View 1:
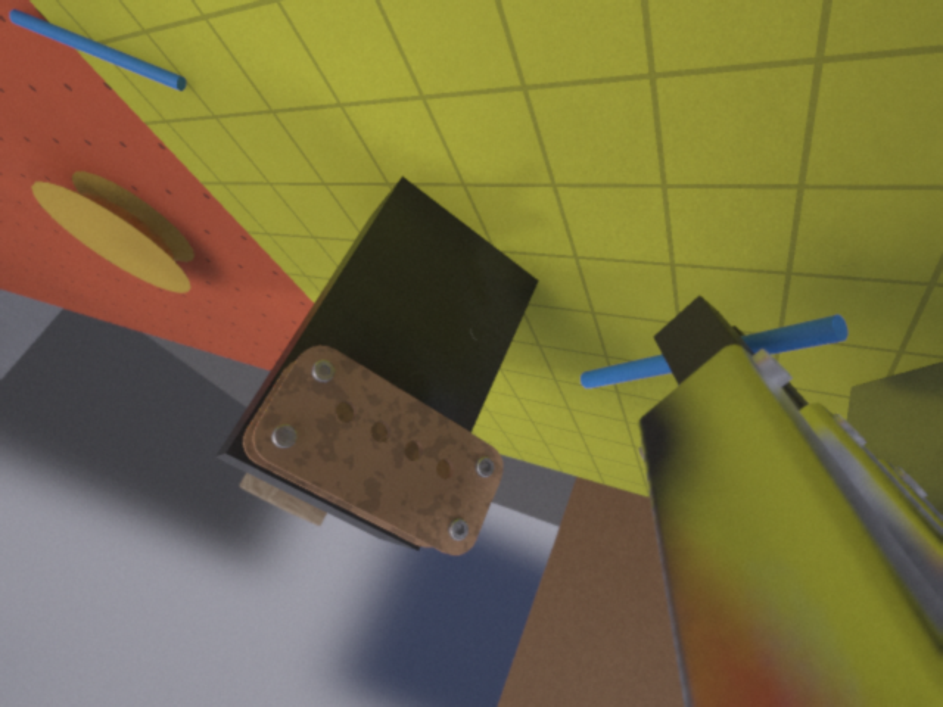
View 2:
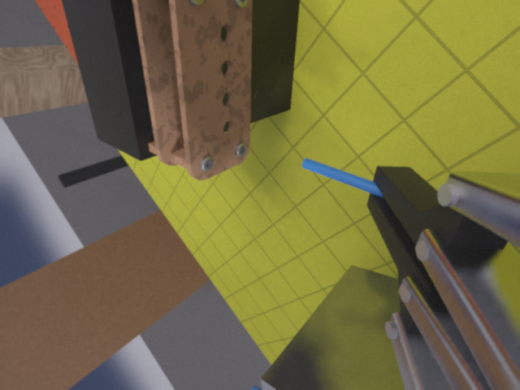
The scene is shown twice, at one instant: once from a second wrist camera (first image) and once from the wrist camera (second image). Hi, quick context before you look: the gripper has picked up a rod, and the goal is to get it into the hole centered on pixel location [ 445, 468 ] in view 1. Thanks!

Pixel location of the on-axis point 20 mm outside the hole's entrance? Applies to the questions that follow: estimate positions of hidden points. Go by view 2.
[280, 145]
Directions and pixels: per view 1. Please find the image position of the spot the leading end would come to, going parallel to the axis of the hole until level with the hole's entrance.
[564, 384]
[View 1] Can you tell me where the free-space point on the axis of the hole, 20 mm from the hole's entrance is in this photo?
[491, 468]
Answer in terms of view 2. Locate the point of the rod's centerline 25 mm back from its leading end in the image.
[363, 184]
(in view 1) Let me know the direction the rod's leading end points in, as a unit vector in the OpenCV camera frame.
[-0.49, 0.18, 0.85]
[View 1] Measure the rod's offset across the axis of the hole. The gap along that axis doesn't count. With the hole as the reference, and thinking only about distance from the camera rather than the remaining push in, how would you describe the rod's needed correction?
Closer to the camera
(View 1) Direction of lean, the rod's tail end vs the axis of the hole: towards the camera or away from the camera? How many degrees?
away, 0.6°
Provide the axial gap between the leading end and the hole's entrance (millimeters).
9 mm
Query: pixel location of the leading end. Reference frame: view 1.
[586, 379]
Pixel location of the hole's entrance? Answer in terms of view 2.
[228, 128]
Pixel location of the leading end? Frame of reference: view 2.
[304, 163]
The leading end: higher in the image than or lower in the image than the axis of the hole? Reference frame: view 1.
higher
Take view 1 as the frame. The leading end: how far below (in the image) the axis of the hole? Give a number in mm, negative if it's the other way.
-16
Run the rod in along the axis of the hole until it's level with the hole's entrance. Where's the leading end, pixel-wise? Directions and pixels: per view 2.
[287, 156]
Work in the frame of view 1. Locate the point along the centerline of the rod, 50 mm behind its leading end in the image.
[785, 339]
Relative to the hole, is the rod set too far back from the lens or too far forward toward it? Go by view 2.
Too far back from the lens, 40 mm.
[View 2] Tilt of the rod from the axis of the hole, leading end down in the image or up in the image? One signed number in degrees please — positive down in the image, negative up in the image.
-0.7
